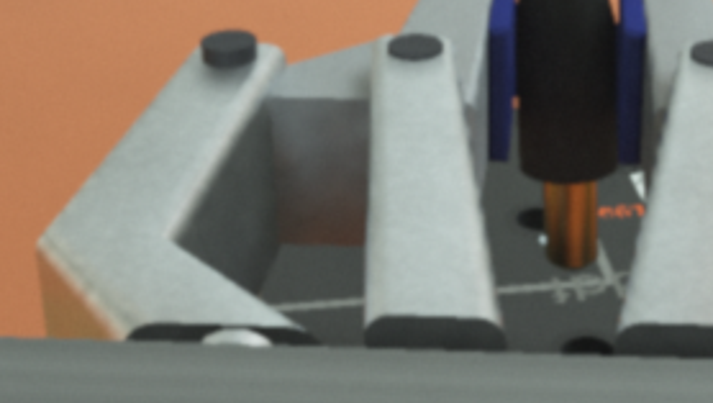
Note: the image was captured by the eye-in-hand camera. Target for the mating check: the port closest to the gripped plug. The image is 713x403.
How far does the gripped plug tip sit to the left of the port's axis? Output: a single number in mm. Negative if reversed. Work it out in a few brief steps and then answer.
Lower end at (572, 261), port at (588, 352)
Gap along the axis ≈ 10.3 mm
Pushed straight in, it lands at (569, 346)
Its miss has a component of 18.3 px left
Scale that way ≈ 9.5 px/mm
Offset = 18.3 / 9.5 = 1.9 mm
Final answer: 1.9
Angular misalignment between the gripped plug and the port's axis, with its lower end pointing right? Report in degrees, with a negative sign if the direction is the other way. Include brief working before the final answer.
Lower end at (572, 261)
20 mm back along its center line: (566, 80)
If it were straight, that would be at (576, 84)
The difference has a component of 10.3 px left
At about 10.16 px/mm, that's 10.3 / 10.16 = 1.0 mm
Its upper end leans asin(1.0 / 20) = 3° that way, so its lower end points right
Final answer: 3
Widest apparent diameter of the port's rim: 55 px
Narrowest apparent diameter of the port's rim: 31 px
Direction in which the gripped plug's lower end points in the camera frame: [0.05, 0.95, 0.31]
